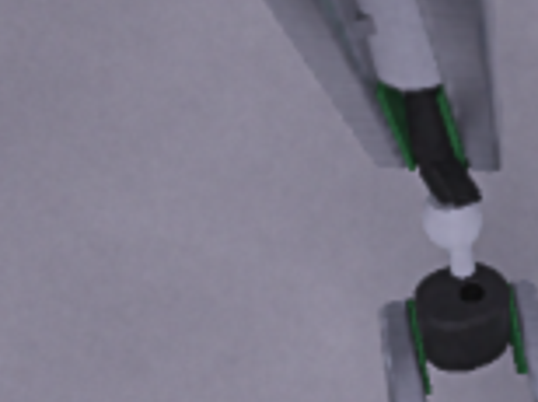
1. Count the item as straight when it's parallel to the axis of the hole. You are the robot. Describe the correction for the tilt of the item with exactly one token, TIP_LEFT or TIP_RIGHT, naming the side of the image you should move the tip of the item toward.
TIP_LEFT

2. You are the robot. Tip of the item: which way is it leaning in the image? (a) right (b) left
a

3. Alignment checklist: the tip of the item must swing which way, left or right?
left

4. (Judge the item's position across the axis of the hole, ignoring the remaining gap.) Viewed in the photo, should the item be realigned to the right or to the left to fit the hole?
Right

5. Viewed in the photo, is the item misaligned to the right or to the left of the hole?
Left
